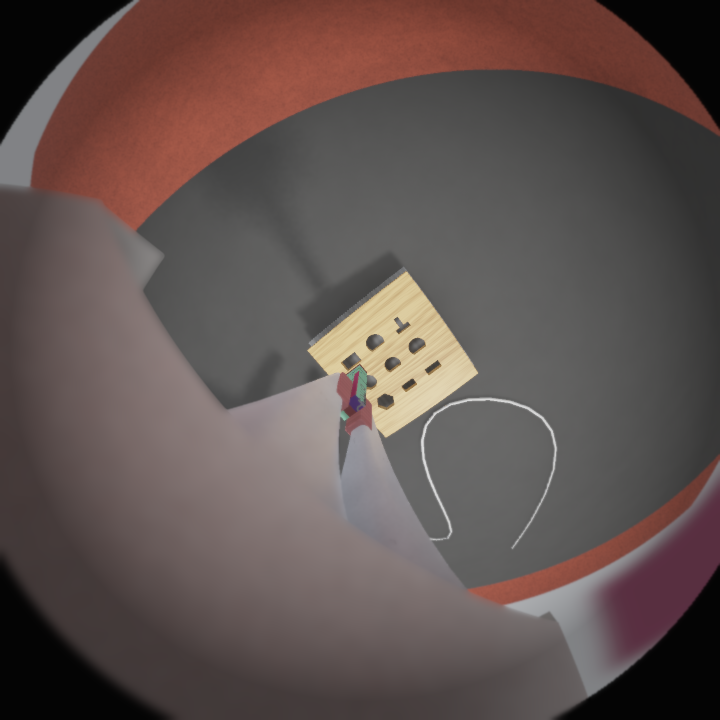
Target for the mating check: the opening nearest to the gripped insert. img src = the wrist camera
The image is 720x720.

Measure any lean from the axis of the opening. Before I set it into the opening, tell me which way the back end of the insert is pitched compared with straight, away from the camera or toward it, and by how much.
Toward the camera by 2°

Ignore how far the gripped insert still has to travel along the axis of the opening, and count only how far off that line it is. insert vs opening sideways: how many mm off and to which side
4.4 mm, right

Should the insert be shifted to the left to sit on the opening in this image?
Yes

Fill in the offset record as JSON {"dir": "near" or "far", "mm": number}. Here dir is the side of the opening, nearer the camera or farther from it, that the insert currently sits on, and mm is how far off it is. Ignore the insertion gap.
{"dir": "near", "mm": 4.1}

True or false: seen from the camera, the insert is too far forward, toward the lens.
True

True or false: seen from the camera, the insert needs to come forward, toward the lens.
False
